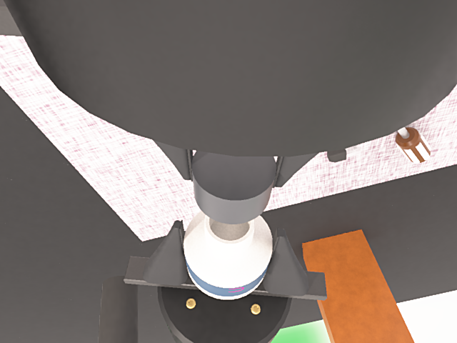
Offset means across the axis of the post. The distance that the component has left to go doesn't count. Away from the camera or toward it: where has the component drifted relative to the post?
Away from it
